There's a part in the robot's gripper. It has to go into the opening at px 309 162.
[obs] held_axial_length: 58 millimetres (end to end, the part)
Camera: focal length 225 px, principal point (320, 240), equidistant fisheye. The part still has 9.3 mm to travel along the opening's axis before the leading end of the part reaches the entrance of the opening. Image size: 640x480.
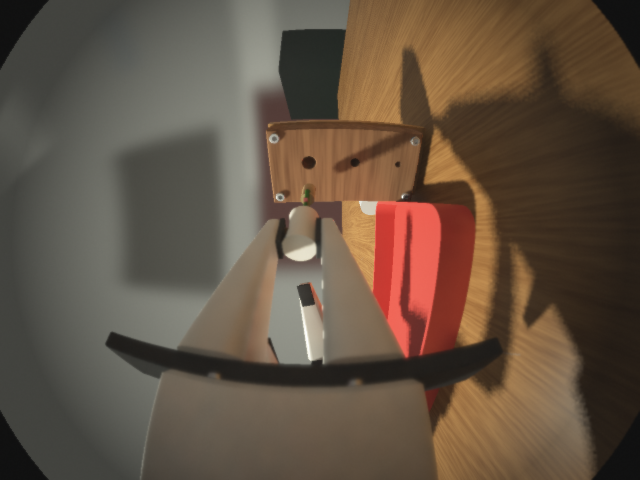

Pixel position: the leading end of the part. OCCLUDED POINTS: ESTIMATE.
(309, 188)
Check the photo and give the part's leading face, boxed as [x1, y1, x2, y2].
[303, 183, 315, 194]
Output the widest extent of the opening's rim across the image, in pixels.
14 px
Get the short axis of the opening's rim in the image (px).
13 px
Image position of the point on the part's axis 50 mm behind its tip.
(300, 237)
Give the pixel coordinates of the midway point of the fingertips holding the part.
(301, 226)
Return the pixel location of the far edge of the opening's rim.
(308, 169)
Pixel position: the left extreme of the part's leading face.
(303, 188)
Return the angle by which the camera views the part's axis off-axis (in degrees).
27°
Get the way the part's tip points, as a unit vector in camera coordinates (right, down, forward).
[0.04, -0.64, 0.77]
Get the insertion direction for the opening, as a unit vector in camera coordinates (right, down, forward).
[-0.01, -0.63, 0.78]
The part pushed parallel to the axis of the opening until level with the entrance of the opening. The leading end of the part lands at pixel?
(309, 182)
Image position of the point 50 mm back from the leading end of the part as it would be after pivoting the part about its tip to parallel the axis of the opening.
(306, 235)
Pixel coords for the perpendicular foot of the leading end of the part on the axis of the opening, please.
(308, 167)
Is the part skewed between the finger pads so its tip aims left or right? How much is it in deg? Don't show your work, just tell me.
Right, 3°
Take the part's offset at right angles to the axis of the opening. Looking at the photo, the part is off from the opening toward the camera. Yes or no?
No
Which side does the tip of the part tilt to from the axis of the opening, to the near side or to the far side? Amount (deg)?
Near side, 1°
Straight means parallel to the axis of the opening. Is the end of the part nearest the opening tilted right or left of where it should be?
right
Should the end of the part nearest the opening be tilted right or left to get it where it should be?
left
